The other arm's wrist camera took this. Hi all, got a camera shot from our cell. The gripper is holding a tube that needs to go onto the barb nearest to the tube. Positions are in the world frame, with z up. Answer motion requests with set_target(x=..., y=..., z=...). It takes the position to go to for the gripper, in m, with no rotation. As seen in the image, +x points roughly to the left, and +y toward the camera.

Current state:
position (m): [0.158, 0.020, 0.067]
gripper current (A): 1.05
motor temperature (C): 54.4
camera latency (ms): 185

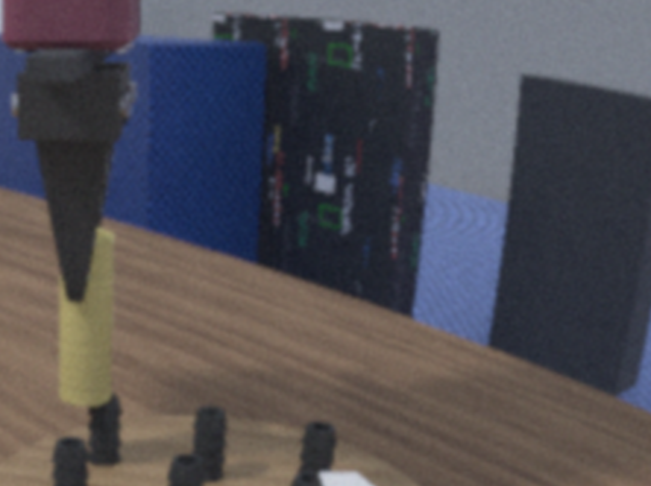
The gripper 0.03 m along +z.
set_target(x=0.158, y=0.020, z=0.097)
